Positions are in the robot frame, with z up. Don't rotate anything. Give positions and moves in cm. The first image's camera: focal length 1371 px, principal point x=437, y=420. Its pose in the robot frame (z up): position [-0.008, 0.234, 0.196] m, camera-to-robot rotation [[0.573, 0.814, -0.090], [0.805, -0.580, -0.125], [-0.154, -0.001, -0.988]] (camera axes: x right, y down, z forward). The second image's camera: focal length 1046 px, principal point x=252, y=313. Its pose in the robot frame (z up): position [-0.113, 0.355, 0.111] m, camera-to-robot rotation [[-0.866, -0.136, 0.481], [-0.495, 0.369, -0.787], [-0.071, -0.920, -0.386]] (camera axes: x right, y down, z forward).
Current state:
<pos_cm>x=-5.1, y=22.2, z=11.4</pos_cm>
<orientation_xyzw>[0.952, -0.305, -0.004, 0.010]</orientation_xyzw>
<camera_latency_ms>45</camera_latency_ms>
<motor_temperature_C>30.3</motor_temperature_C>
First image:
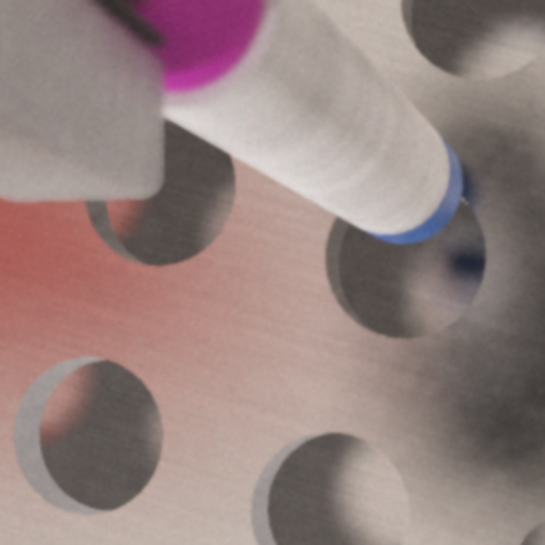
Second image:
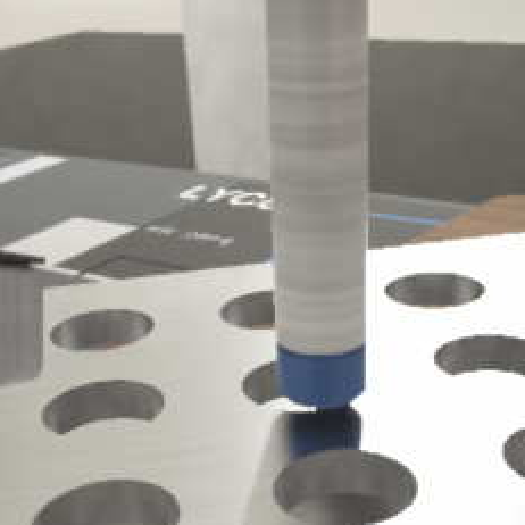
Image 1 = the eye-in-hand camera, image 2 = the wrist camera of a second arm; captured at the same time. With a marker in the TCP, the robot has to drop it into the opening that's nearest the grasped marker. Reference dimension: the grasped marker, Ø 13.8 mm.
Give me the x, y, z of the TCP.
x=-5.1, y=22.2, z=11.4

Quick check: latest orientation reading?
[0.952, -0.305, -0.004, 0.010]
